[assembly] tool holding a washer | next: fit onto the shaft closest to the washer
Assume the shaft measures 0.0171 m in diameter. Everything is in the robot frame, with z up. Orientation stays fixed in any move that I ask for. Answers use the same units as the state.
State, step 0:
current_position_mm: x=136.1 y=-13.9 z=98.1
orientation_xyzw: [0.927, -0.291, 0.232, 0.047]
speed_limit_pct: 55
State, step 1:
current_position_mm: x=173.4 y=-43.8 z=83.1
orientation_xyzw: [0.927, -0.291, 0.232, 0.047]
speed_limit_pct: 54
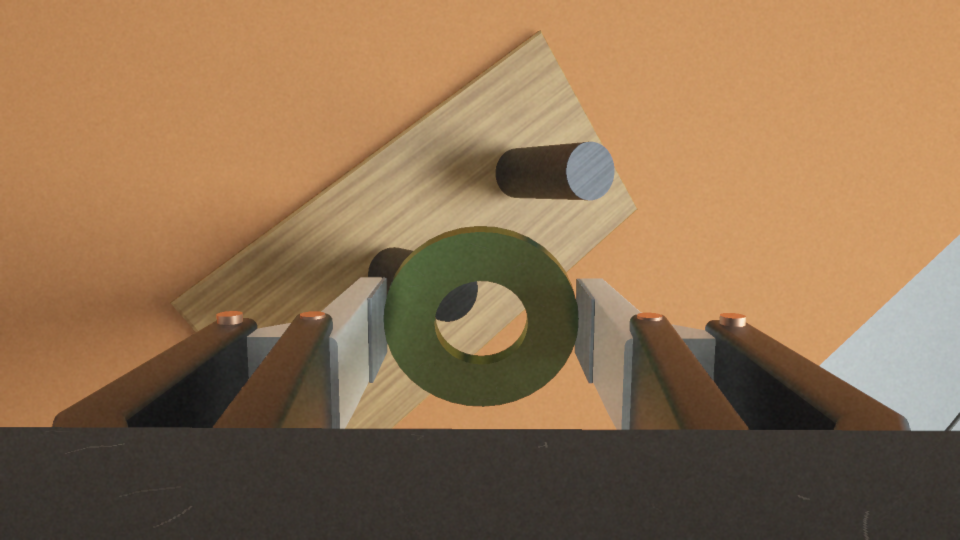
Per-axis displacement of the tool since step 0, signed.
x=37.3 y=-29.9 z=-15.0
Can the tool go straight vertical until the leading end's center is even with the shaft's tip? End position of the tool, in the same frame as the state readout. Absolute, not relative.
x=173.4 y=-43.8 z=70.3
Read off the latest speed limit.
54%
